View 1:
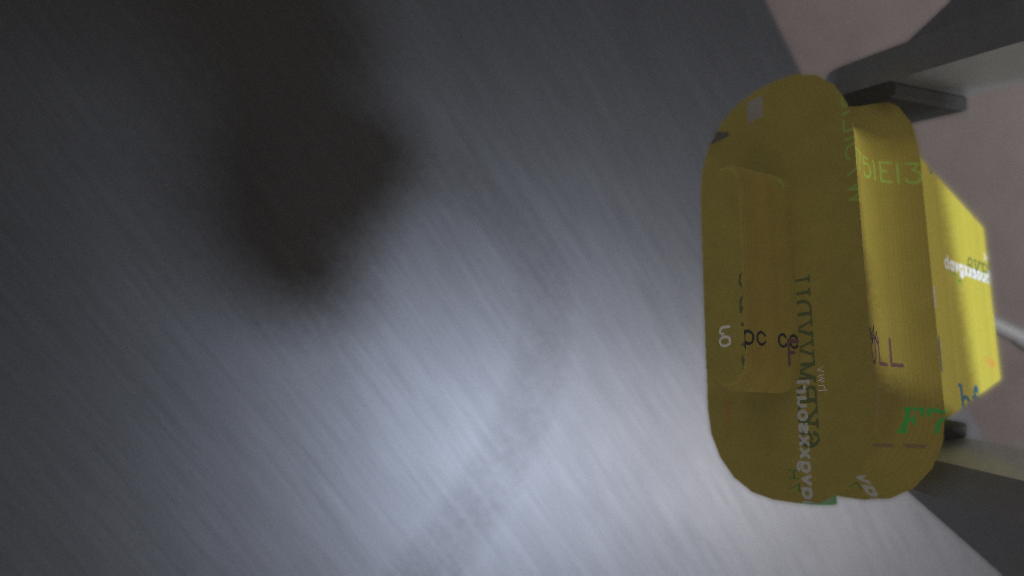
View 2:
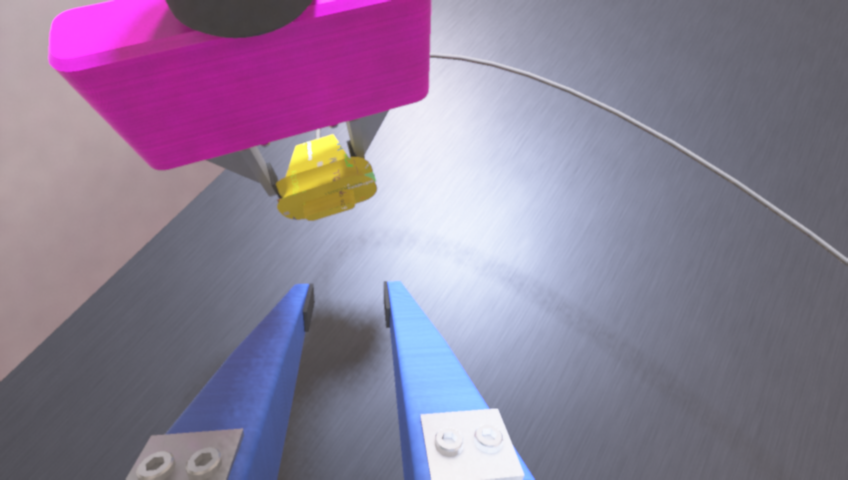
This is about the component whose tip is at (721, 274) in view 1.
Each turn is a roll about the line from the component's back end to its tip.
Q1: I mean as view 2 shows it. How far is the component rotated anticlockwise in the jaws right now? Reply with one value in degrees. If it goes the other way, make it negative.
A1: 9
